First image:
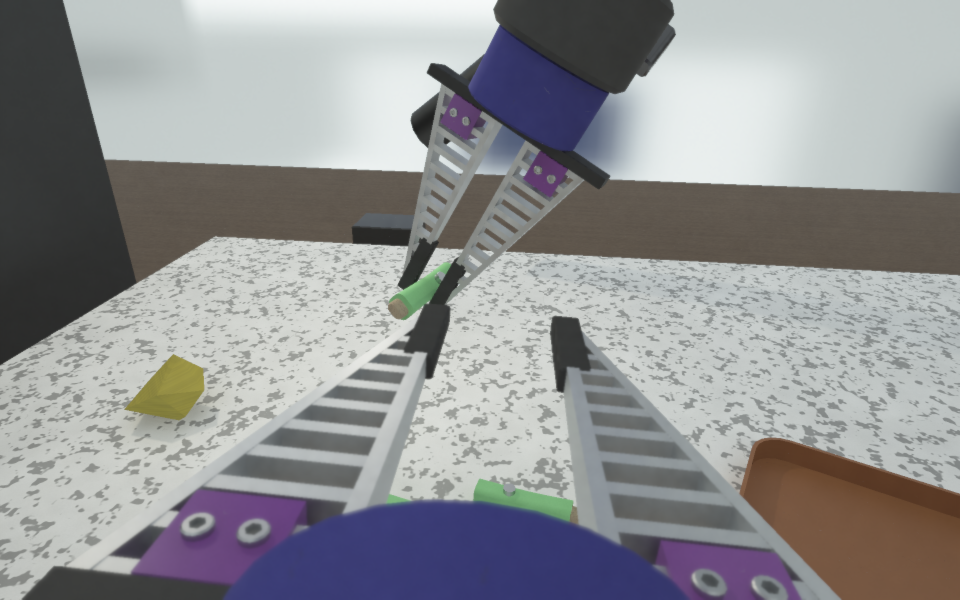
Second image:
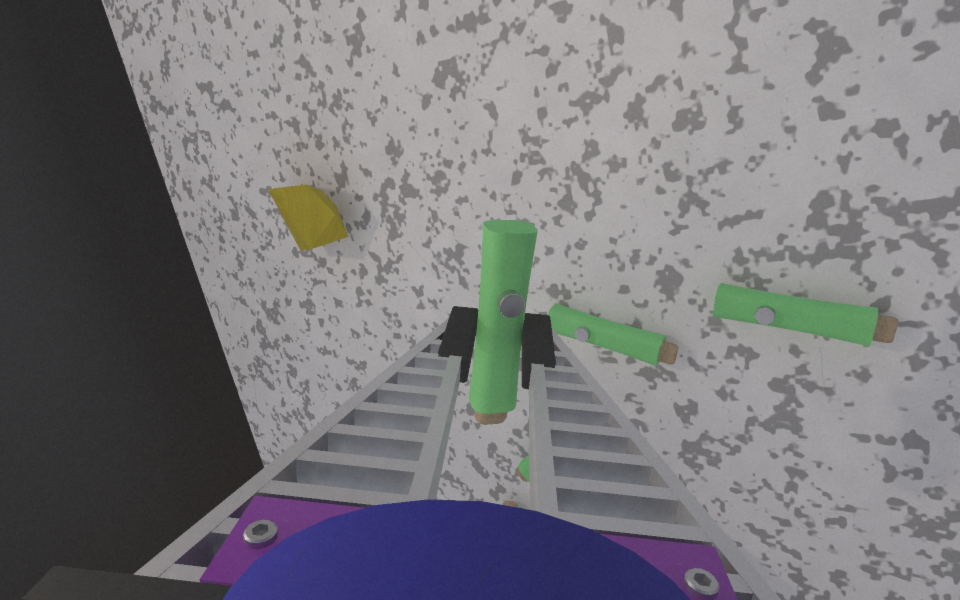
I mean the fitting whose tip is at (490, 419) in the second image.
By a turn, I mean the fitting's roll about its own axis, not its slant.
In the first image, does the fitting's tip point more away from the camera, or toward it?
Toward
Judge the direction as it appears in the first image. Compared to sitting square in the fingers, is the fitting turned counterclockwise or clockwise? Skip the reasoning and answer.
Clockwise
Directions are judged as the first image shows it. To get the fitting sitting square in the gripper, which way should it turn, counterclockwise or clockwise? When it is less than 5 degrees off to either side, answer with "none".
Counterclockwise
